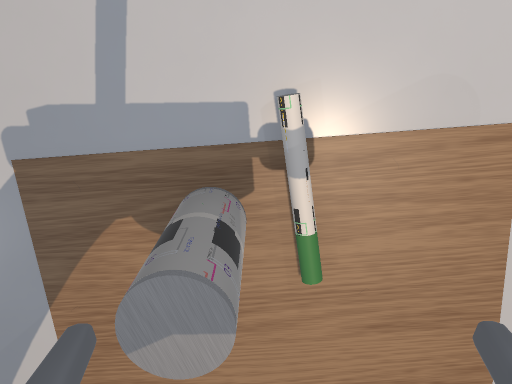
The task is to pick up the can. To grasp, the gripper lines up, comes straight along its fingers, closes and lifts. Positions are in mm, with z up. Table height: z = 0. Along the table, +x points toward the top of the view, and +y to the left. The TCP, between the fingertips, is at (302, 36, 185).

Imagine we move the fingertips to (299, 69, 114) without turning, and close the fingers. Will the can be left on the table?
Yes

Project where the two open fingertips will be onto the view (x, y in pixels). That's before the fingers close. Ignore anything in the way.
(85, 241) and (320, 239)
